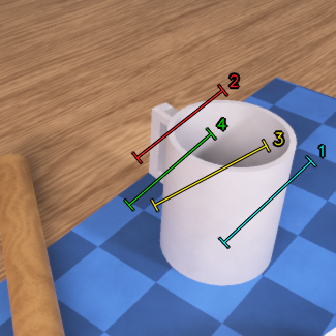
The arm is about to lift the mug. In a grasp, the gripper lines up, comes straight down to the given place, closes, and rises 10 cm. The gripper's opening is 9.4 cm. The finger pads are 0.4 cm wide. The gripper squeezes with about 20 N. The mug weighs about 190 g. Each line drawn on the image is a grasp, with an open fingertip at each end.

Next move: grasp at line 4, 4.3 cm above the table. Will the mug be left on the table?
No
